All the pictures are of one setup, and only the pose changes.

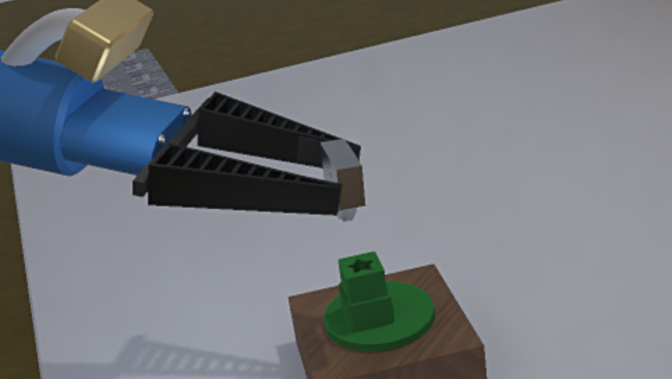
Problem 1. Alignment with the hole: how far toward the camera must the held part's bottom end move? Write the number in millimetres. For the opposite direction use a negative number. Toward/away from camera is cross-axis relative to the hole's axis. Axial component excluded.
-5.4
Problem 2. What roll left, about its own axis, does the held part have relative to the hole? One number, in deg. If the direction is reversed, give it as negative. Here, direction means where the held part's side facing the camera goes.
-1
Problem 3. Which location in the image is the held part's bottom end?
(346, 218)

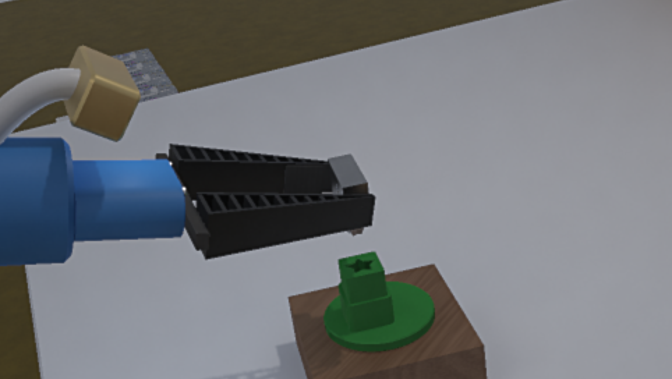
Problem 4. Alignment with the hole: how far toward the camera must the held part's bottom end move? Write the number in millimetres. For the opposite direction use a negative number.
-0.1
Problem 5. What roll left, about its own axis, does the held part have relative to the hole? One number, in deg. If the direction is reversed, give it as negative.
0
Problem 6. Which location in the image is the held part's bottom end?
(355, 232)

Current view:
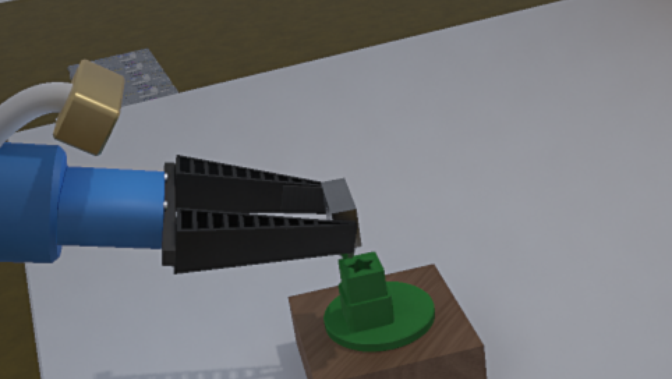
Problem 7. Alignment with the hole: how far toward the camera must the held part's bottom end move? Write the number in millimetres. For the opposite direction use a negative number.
-1.2
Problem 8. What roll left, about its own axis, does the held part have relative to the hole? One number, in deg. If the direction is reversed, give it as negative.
3
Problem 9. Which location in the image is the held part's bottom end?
(347, 256)

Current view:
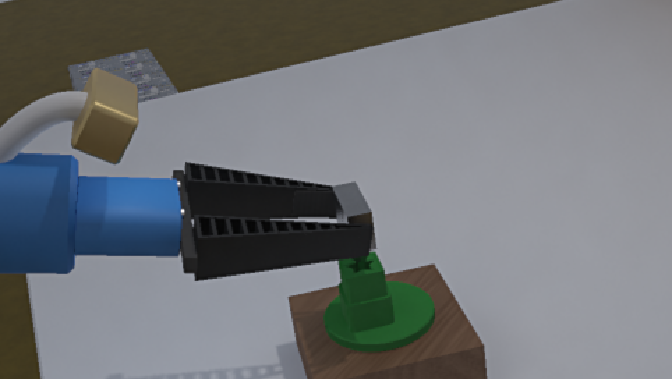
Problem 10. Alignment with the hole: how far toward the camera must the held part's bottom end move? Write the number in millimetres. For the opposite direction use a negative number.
0.0
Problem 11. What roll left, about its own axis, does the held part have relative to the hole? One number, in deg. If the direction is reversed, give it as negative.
0
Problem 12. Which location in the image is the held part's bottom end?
(359, 259)

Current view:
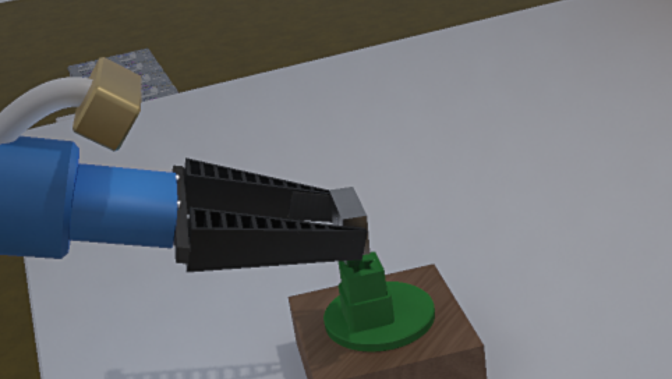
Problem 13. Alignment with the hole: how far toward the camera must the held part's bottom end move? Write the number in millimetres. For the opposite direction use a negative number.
0.0
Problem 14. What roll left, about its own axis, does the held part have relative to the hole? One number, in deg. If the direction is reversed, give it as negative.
2
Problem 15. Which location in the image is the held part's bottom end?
(353, 264)

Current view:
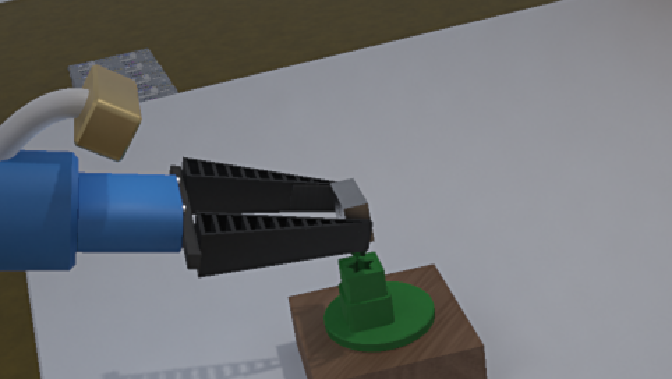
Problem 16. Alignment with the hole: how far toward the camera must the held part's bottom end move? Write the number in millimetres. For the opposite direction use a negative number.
3.9
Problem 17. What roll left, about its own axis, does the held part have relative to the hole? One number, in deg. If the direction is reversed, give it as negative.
0
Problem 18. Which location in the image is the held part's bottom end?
(359, 254)

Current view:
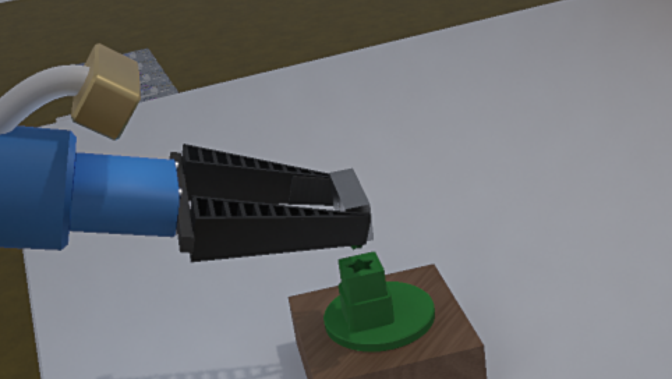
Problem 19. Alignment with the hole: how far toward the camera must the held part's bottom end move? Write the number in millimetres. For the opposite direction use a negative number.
2.4
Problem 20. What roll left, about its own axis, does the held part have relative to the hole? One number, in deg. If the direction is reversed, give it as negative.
0
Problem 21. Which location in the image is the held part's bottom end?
(355, 246)

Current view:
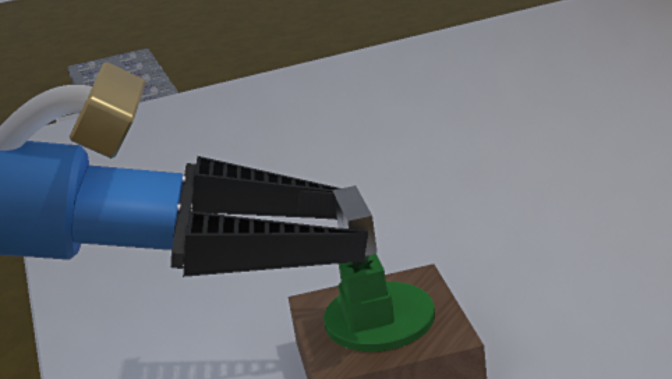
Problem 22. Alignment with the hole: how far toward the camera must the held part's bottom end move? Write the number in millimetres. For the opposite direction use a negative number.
-0.1
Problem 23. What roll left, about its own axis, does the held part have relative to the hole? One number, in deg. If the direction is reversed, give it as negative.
0
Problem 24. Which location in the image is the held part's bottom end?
(360, 263)
